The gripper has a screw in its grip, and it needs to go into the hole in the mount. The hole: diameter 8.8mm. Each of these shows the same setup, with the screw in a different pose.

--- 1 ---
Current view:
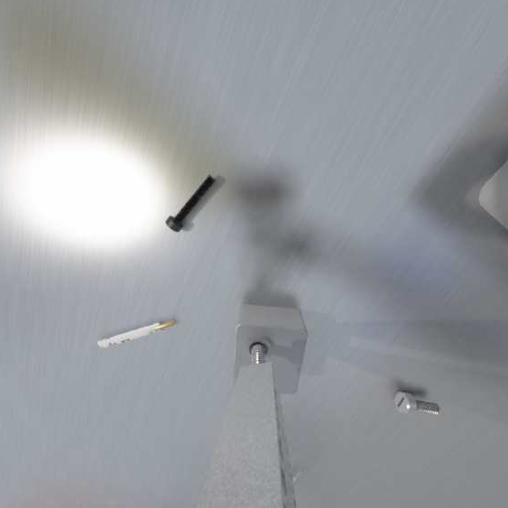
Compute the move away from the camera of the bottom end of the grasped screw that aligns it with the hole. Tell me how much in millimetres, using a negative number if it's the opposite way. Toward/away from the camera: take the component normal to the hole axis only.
0.0
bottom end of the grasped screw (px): (258, 349)
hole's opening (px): (258, 349)
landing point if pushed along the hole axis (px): (258, 349)
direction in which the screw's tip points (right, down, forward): [0.02, -0.37, 0.93]
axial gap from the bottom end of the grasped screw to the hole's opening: 0.2 mm

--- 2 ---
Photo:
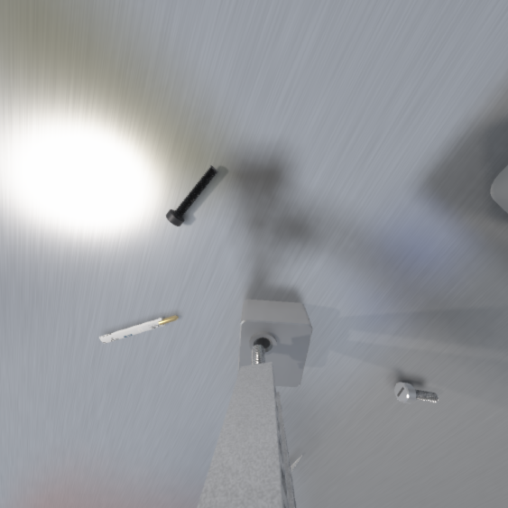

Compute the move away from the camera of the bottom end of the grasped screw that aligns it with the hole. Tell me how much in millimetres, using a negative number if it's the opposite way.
-2.5
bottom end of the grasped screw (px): (258, 349)
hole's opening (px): (263, 345)
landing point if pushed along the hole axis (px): (258, 348)
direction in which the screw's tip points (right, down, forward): [0.02, -0.37, 0.93]
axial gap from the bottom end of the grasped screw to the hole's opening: 1.2 mm

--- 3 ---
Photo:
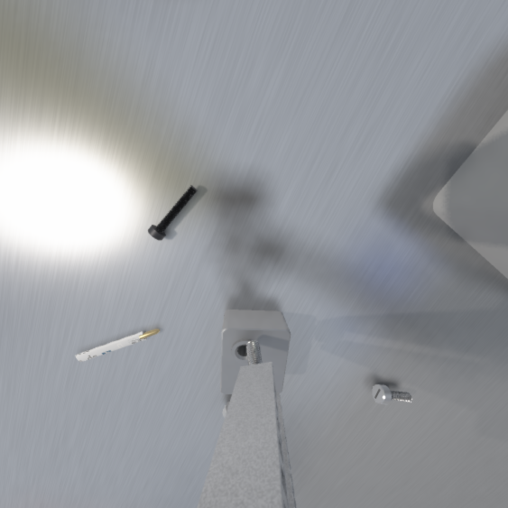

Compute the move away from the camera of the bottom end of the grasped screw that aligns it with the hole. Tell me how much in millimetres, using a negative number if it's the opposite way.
8.1
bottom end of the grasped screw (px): (252, 345)
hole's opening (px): (244, 352)
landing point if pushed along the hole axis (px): (252, 340)
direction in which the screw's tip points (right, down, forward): [-0.10, -0.49, 0.86]
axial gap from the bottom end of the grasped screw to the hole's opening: 4.3 mm

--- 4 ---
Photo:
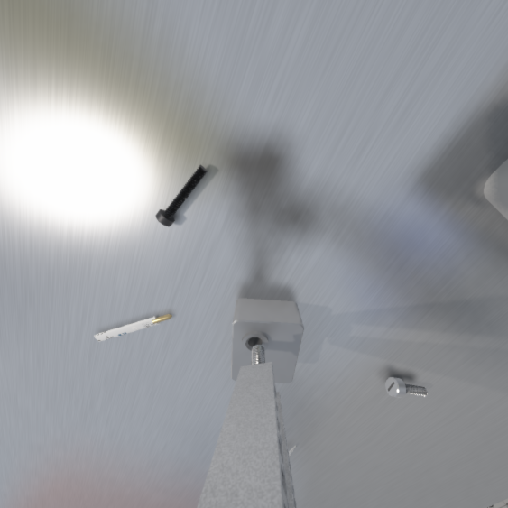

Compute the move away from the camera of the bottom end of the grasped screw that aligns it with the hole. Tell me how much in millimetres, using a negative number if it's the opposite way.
-1.6
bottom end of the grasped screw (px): (258, 349)
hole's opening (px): (255, 344)
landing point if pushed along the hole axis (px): (258, 346)
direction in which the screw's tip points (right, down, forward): [0.02, -0.37, 0.93]
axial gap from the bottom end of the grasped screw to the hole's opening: 2.9 mm

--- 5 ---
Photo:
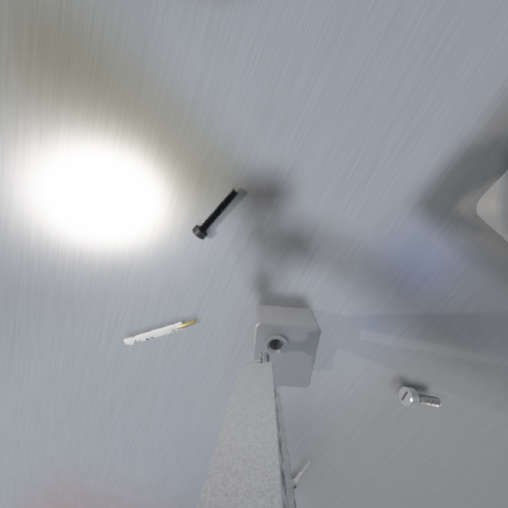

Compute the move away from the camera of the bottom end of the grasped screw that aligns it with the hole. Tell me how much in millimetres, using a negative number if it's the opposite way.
2.0
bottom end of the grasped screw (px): (263, 356)
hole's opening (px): (275, 346)
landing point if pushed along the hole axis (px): (263, 344)
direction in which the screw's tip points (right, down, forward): [0.14, -0.19, 0.97]
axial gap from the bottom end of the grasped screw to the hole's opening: 12.6 mm

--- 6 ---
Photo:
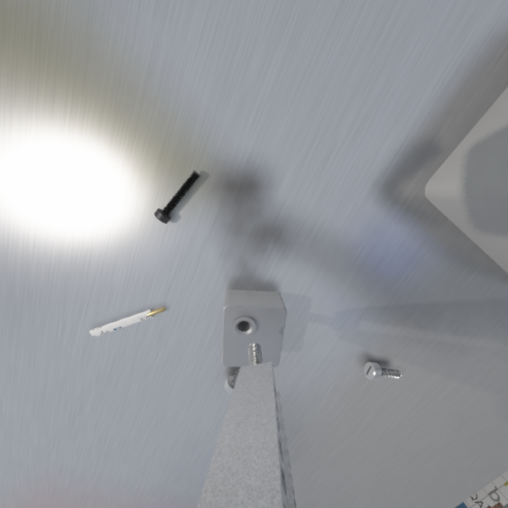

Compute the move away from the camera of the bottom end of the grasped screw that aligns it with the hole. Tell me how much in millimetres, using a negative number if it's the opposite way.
-0.7
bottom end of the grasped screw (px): (254, 347)
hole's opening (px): (244, 327)
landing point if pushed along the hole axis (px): (252, 328)
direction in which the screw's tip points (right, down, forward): [-0.07, -0.43, 0.90]
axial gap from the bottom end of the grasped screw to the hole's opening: 20.1 mm

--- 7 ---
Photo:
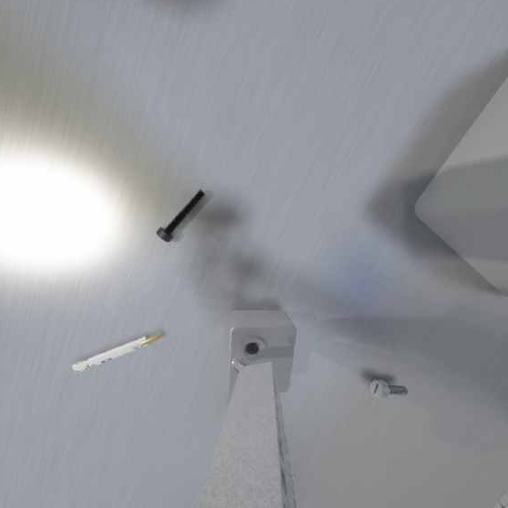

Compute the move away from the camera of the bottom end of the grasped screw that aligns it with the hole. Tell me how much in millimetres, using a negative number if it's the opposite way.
-0.7
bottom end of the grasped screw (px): (238, 362)
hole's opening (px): (252, 350)
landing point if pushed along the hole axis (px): (236, 354)
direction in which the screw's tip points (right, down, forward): [-0.46, -0.10, 0.88]
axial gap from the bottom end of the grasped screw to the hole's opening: 8.4 mm

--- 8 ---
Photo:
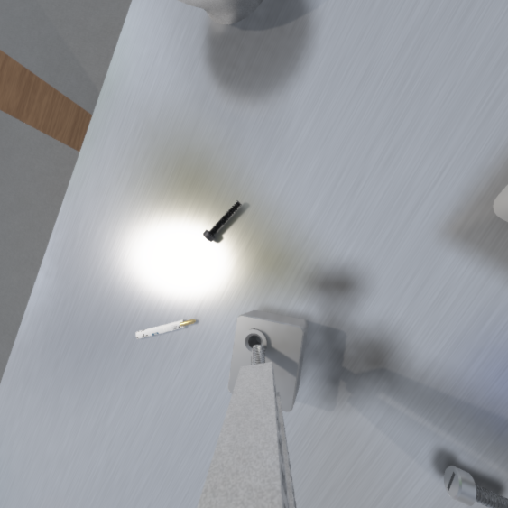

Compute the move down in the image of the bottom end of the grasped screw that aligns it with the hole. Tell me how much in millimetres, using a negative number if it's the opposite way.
-3.4
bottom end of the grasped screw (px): (258, 349)
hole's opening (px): (253, 342)
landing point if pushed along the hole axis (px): (259, 348)
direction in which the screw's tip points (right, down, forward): [0.02, -0.37, 0.93]
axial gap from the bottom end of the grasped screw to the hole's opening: 1.8 mm
